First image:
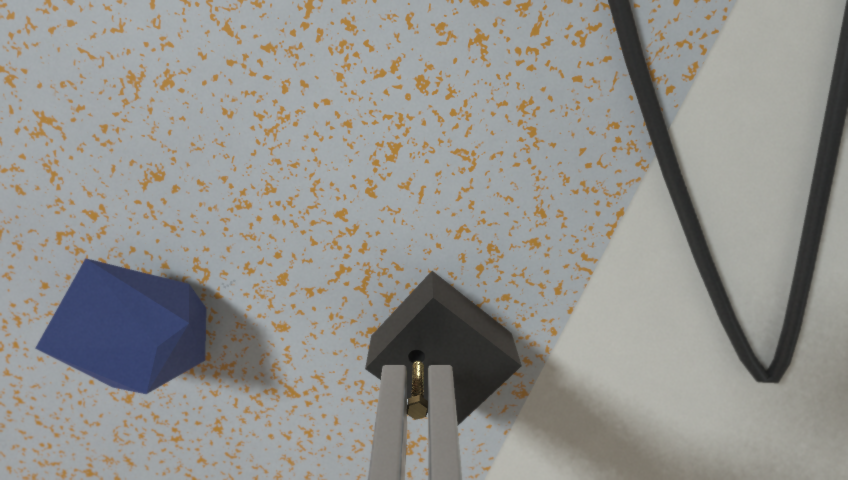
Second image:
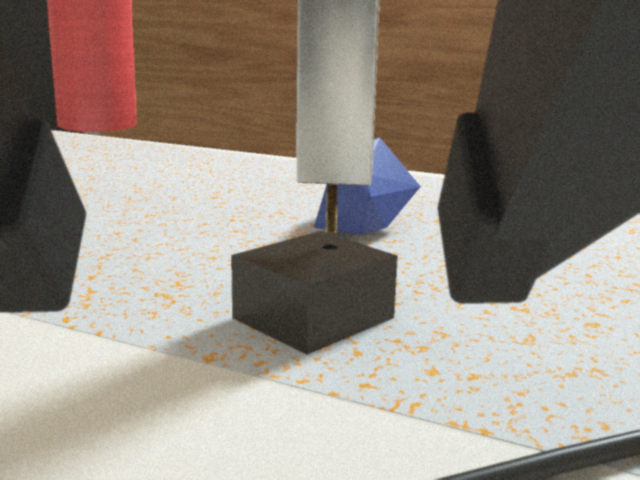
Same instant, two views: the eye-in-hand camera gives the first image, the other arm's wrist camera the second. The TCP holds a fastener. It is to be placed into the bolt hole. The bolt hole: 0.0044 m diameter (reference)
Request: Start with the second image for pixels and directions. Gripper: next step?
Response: It's lined up and straight, so guide it straight in.
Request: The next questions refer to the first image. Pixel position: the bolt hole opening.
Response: (416, 357)
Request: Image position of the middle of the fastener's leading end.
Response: (418, 365)
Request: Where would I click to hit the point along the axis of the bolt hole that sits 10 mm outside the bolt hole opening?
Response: (416, 379)
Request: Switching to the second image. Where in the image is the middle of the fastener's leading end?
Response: (331, 231)
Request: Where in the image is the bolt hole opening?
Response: (329, 246)
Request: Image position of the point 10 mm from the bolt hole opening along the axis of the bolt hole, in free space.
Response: (330, 210)
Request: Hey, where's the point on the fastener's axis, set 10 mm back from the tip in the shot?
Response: (332, 194)
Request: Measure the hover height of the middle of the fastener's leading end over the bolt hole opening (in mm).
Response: 4.4
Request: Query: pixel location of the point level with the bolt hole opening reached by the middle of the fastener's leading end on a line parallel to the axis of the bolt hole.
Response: (330, 247)
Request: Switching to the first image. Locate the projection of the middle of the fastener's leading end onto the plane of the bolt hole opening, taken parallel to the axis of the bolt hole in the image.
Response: (418, 356)
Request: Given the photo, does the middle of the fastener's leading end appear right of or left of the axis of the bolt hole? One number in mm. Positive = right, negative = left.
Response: 0.4
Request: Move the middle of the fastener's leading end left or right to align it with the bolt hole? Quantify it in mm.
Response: 0.4 mm left
